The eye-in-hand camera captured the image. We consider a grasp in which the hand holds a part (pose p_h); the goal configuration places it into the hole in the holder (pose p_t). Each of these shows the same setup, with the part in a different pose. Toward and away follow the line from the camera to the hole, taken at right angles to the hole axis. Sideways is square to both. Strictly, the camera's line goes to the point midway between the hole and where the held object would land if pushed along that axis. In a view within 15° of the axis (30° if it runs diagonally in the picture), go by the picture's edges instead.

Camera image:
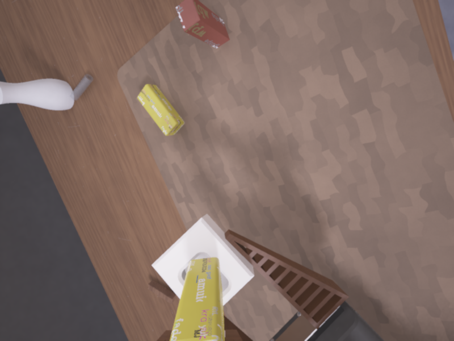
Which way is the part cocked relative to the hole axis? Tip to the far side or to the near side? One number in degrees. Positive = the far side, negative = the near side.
-6
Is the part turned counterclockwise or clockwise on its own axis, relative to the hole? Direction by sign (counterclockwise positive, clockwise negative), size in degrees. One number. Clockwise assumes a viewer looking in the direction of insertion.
-38
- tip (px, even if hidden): (205, 276)

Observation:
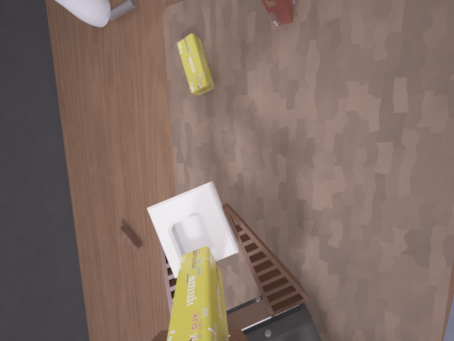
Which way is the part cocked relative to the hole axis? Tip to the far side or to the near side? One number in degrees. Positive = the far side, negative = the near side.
-12
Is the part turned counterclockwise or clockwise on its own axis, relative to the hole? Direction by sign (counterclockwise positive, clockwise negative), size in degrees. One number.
0
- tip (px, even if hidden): (201, 265)

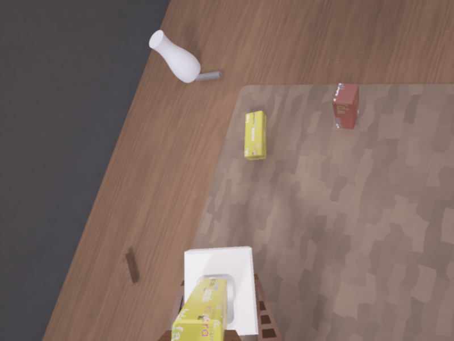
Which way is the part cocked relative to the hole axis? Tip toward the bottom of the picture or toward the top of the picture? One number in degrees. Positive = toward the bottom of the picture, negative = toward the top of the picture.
-3
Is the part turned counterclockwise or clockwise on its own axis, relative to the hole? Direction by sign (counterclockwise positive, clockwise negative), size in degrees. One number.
-3
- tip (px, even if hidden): (212, 299)

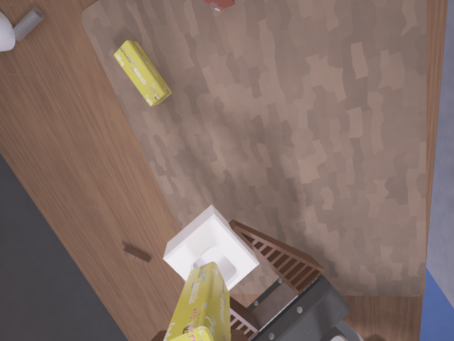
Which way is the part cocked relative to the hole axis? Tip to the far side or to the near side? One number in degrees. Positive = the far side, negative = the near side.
9
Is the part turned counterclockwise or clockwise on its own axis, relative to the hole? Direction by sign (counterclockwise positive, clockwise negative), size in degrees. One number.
-17
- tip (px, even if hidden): (209, 283)

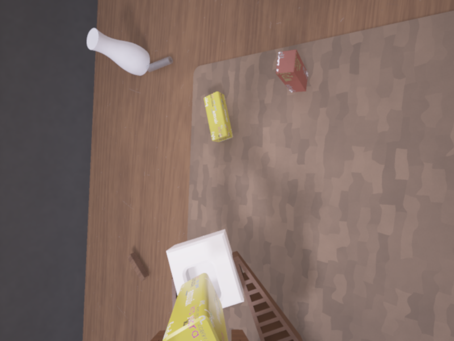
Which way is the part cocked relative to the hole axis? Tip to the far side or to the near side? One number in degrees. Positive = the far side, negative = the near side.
5
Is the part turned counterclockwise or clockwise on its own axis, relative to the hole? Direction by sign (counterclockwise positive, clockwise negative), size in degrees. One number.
10
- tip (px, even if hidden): (201, 296)

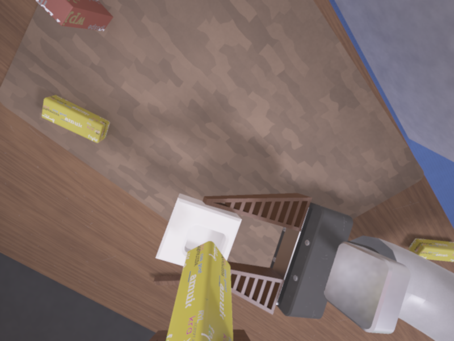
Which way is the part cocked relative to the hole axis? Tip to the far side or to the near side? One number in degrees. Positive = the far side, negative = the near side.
-15
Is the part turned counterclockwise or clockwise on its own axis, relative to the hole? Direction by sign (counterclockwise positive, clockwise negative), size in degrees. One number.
-38
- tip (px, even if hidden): (208, 259)

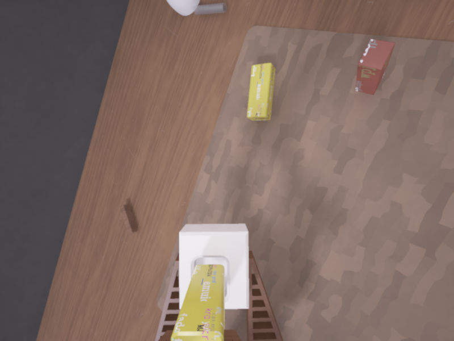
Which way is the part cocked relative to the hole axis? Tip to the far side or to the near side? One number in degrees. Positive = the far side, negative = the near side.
0
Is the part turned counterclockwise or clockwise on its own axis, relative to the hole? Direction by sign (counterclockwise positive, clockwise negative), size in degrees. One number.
0
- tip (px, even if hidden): (209, 283)

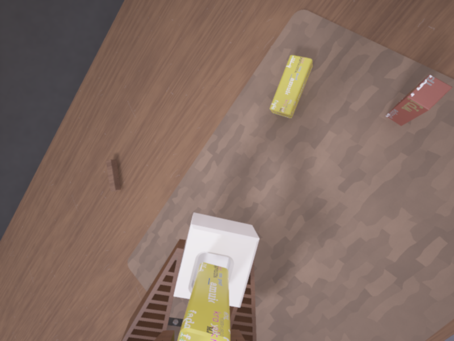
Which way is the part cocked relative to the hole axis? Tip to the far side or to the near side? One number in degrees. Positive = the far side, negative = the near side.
9
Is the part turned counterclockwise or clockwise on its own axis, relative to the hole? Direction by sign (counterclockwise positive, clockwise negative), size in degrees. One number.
-1
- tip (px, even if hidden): (210, 283)
